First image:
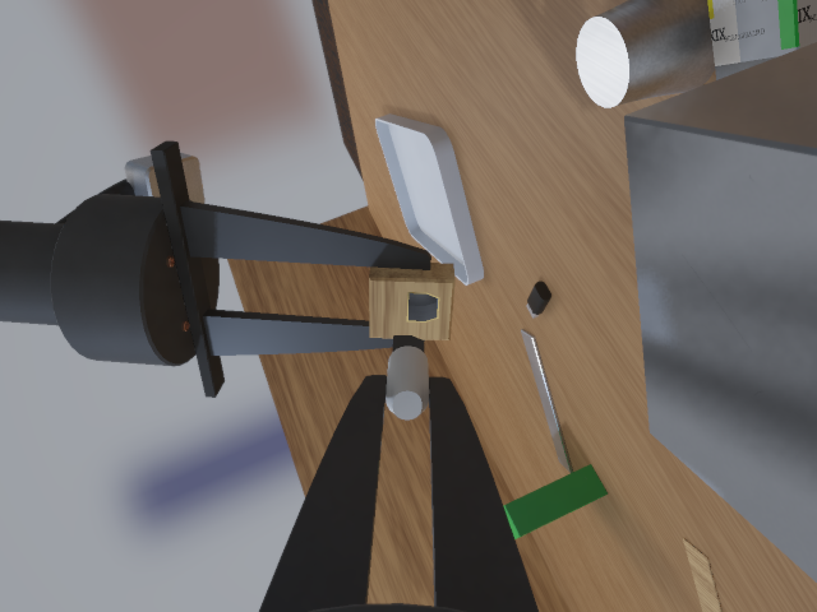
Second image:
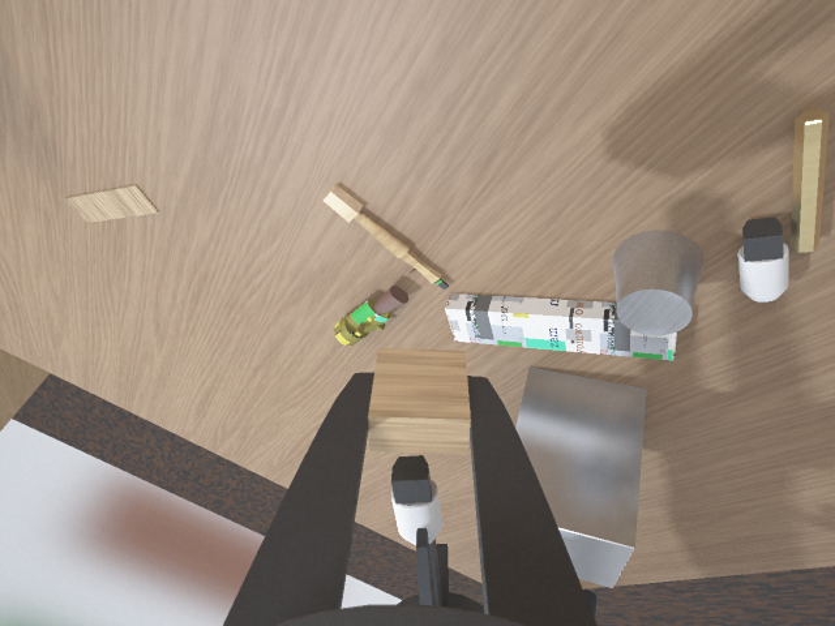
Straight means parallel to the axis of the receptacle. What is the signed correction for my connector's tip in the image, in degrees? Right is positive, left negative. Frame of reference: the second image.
8.1°
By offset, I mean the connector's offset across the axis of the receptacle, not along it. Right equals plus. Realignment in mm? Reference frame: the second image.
5 mm
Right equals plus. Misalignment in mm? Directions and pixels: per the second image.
-5 mm
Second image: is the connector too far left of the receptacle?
yes
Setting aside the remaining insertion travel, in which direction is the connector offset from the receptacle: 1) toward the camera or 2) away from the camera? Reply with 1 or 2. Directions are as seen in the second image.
1
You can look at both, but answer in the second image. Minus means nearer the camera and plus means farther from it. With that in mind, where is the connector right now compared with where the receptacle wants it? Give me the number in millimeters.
-6 mm
